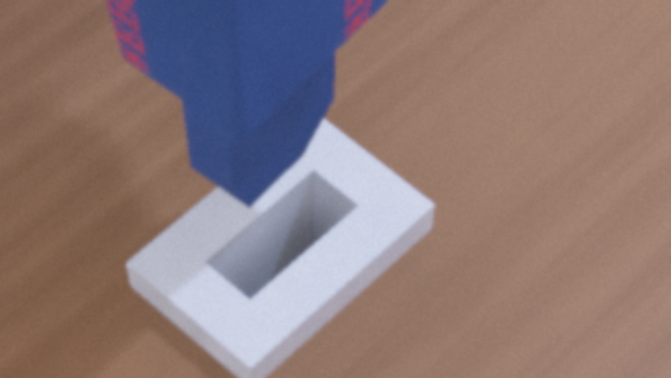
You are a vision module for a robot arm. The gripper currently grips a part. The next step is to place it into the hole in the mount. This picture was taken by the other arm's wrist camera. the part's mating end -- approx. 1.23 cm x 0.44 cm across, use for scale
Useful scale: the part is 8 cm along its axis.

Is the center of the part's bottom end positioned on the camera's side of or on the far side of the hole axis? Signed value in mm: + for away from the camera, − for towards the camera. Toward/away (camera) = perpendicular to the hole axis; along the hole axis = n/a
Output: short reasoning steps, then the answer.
Leading end at (265, 173), hole at (282, 233)
Gap along the axis ≈ 6.3 mm
Pushed straight in, it lands at (267, 219)
Its miss has a component of 14.7 px away from the camera
Scale that way ≈ 9.79 px/mm
Offset = 14.7 / 9.79 = 1.5 mm
So: 1.5

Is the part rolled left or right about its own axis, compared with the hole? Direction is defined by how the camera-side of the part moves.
right
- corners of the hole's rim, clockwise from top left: (204, 261), (313, 169), (359, 205), (250, 300)
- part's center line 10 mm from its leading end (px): (261, 95)
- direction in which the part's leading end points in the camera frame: [-0.02, 0.40, 0.92]
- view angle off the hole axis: 35 deg
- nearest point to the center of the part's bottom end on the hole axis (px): (281, 188)
